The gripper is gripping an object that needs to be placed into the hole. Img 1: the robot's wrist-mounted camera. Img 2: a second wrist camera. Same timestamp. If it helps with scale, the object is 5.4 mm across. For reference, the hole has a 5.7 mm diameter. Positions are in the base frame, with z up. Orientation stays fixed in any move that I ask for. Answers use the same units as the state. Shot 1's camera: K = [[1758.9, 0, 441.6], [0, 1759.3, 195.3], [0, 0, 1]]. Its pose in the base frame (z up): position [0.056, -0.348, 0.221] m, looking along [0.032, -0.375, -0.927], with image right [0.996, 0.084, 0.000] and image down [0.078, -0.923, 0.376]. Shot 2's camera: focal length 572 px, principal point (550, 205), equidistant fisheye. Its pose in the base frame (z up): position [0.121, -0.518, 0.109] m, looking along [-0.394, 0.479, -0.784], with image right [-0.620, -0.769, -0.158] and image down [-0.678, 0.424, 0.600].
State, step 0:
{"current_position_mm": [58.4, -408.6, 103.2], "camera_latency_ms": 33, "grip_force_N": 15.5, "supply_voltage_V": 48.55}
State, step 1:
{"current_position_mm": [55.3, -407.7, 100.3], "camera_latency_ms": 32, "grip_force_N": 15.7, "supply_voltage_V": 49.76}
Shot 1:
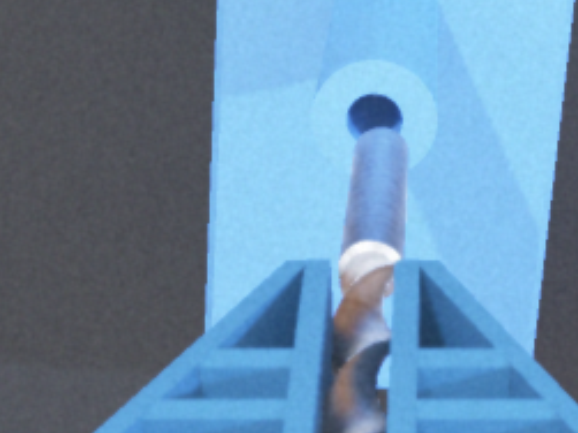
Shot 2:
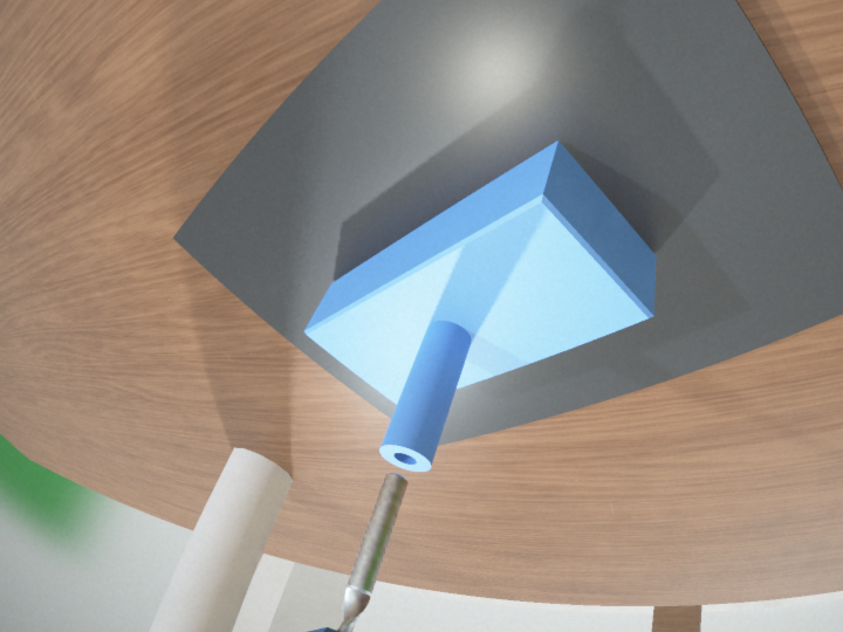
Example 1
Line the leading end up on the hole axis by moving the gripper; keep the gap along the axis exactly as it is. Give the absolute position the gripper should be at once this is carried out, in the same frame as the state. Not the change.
[54.3, -406.6, 100.3]

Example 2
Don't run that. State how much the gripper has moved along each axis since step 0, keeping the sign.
[-3.1, 0.9, -2.9]

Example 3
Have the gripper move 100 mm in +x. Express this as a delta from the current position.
[100.0, 0.0, 0.0]
